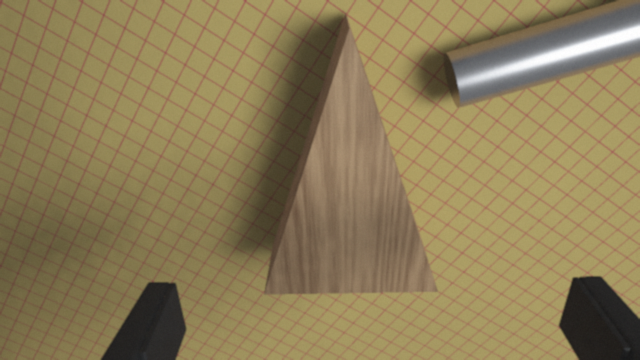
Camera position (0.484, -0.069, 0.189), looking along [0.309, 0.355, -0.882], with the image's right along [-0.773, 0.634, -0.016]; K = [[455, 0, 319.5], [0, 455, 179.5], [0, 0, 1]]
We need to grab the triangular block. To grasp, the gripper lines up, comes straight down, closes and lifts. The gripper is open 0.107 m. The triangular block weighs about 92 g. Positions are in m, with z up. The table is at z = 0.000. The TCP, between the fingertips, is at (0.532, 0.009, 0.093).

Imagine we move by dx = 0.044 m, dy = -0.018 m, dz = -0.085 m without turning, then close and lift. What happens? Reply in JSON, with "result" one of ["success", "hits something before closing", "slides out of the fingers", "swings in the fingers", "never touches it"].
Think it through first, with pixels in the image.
Open fingertips: (140, 196) and (372, 192)
Their height above the table: 0.008 m
Way in: a finger hits the triangular block at (382, 207).
Answer: {"result": "hits something before closing"}

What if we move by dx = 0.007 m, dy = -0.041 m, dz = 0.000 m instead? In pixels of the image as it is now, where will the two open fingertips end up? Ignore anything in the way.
(46, 225) and (466, 218)

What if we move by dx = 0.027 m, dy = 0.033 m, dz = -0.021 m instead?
(215, 353) and (508, 350)

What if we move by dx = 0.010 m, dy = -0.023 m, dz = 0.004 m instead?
(86, 285) and (494, 279)
